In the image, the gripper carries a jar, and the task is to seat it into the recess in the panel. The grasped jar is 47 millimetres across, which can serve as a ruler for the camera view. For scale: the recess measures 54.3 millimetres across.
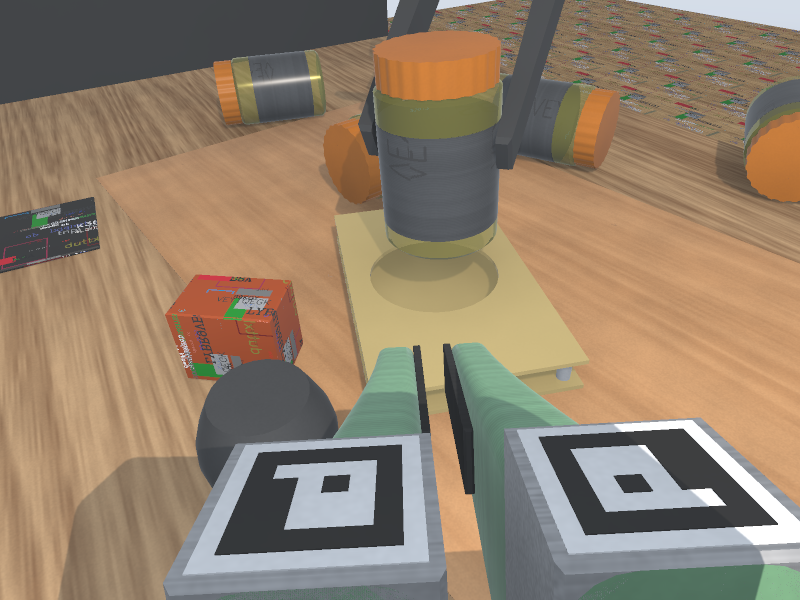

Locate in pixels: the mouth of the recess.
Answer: (433, 272)

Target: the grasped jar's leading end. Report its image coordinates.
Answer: (440, 232)

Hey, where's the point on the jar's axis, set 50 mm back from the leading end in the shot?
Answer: (437, 116)

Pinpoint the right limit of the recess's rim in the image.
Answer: (498, 272)

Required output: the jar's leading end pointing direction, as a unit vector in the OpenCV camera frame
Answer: [0.07, 0.80, 0.59]

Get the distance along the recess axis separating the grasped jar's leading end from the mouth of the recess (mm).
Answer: 13 mm

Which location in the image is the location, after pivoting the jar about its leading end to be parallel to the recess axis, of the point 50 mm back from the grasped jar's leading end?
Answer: (442, 116)

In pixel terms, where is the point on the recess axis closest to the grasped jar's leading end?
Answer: (433, 245)

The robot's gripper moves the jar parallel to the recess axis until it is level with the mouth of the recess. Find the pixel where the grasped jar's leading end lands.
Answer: (440, 258)

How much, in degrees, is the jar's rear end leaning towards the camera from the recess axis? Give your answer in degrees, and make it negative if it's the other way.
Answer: 0

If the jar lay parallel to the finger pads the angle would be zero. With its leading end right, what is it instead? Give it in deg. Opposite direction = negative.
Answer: 2

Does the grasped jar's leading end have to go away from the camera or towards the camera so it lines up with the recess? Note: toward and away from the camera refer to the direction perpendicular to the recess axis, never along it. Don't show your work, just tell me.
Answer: towards
